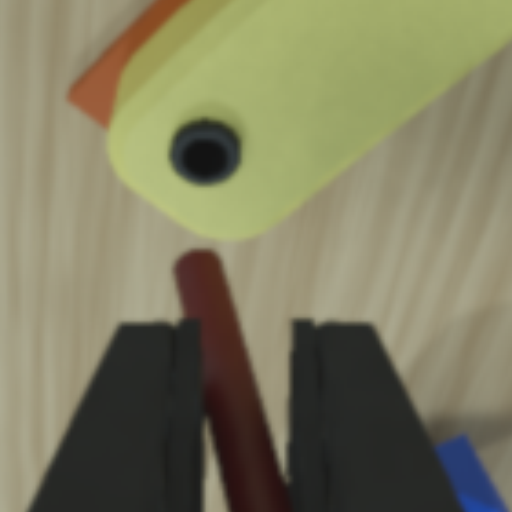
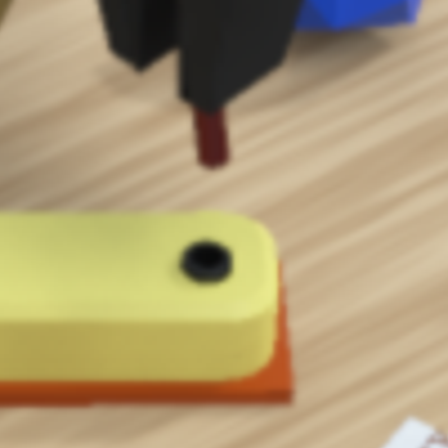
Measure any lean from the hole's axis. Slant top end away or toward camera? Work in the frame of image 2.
toward
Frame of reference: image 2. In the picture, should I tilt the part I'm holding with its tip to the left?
Yes
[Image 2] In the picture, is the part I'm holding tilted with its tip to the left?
No
